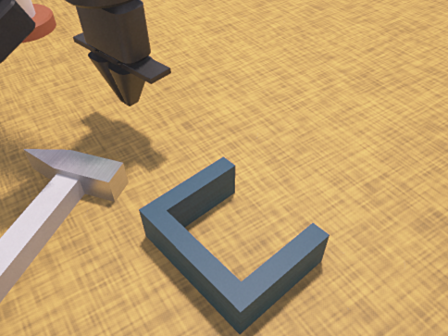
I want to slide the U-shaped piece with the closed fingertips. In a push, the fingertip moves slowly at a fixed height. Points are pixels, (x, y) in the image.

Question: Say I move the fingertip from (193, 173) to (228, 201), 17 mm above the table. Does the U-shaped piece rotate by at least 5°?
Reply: Yes
